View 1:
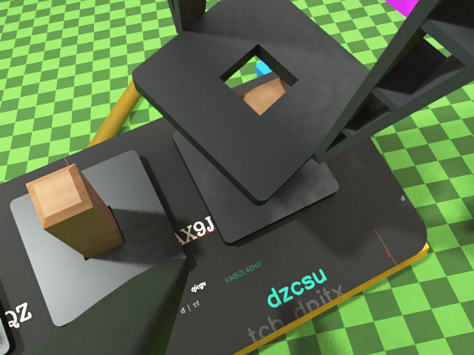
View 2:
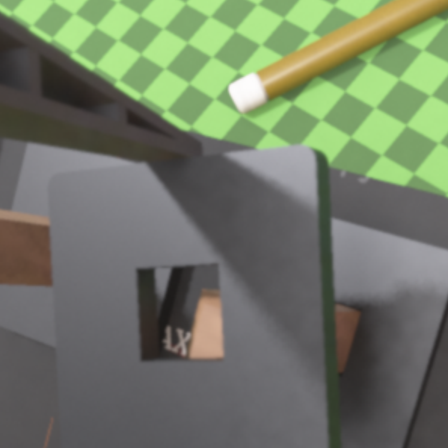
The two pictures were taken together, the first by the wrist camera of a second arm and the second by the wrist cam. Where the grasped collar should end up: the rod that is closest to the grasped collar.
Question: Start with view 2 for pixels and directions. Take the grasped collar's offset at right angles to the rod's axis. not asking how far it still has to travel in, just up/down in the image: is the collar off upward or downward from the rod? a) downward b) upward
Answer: b
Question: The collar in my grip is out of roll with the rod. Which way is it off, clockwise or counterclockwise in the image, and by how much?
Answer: Counterclockwise, by 19°.
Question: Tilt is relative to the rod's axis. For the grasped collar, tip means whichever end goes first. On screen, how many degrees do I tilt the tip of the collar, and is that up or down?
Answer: 2°, down
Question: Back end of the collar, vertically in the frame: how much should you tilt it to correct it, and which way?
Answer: 2°, up
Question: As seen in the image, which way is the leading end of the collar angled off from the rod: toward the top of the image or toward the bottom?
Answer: top
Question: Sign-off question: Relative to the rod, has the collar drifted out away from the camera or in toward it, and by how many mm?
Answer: Out away from the camera, 2.5 mm
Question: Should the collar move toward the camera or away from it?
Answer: toward
